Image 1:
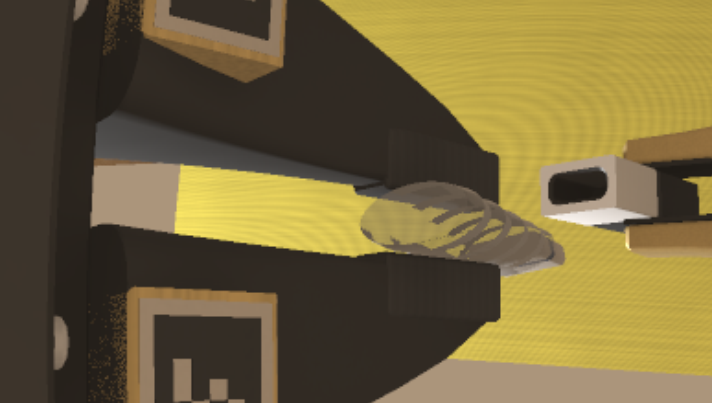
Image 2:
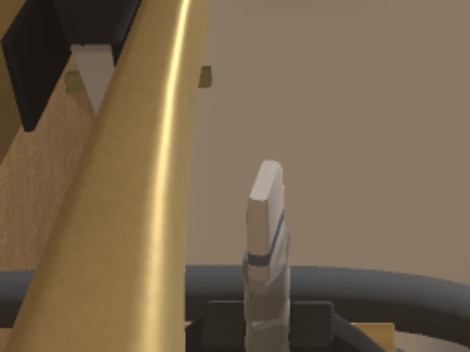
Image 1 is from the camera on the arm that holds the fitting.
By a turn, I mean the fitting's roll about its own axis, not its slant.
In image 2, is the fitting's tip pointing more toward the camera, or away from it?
toward

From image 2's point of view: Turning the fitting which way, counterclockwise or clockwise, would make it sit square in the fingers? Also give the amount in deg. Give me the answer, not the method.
9.5° counterclockwise
